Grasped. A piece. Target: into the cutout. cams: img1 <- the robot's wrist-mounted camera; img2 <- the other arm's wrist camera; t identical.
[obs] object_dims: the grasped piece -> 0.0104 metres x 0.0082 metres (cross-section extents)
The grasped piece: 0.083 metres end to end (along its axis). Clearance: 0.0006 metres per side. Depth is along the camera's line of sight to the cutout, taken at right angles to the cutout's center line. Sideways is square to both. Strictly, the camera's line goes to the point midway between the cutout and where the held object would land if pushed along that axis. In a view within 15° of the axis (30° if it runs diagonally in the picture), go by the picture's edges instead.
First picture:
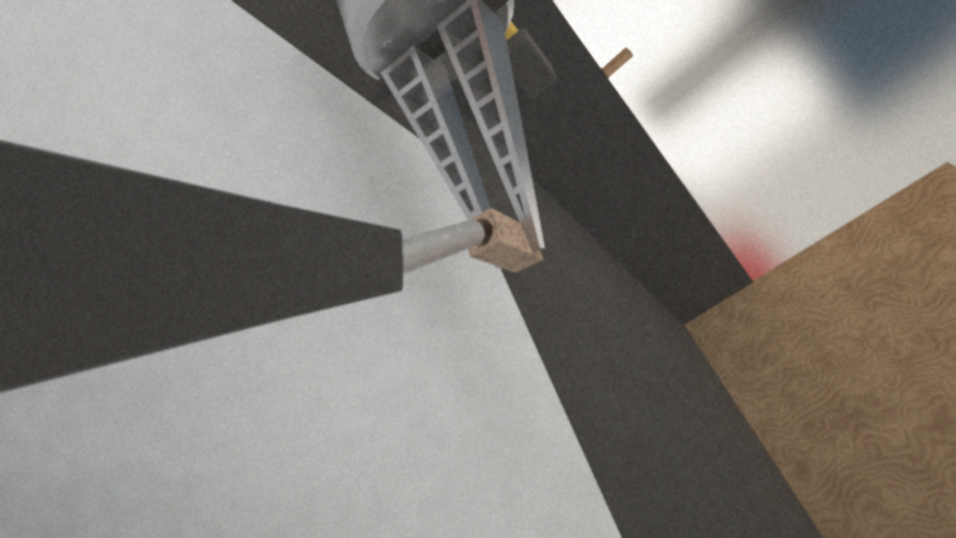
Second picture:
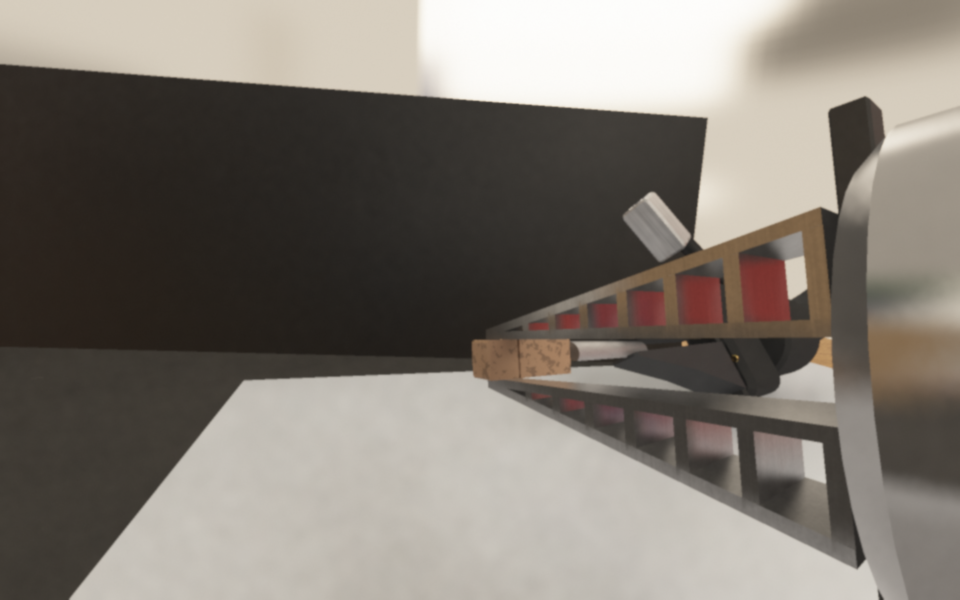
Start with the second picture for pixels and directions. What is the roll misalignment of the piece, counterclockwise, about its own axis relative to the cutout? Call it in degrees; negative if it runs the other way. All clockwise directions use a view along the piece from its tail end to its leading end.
+2
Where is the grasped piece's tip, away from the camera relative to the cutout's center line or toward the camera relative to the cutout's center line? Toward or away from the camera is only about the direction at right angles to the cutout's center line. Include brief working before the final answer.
The second picture: leading end at (568, 353), cutout at (559, 354)
The first picture: leading end at (472, 233), cutout at (480, 232)
Let g be the gap along the axis, d the offset away from the second picture's camera, and s the offset downward in the second picture
s ≈ -0.1 mm
In the second picture it looks 4.1 mm out along the axis: 0.81 g - 0.59 d = 4.1
In the first picture it looks 1.4 mm across the axis (down is positive): 0.76 d + 0.65 s = 1.4
Solving: g = 6.5 mm, d = 1.9 mm
Answer: Away
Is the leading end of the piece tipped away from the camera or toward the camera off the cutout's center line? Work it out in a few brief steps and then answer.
Leading end at (568, 353)
50 mm back along its center line: (615, 351)
If it were straight, that would be at (651, 347)
The difference has a component of 30.2 px away from the camera
At about 1.49 px/mm, that's 30.2 / 1.49 = 20.3 mm
Its tail end leans asin(20.3 / 50) = 24° that way, so its leading end points toward the camera
Answer: Toward
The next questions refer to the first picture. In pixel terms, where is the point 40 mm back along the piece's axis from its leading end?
(413, 252)
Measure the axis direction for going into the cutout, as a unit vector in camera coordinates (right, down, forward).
[0.56, 0.18, 0.81]
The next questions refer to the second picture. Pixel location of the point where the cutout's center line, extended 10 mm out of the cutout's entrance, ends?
(577, 353)
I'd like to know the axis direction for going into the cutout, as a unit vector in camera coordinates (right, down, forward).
[-0.90, 0.00, -0.43]
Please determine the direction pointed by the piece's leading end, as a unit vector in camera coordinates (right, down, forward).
[-0.65, -0.07, -0.76]
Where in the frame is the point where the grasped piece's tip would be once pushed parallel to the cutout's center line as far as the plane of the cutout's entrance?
(556, 354)
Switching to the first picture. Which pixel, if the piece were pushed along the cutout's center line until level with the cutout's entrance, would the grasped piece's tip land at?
(481, 236)
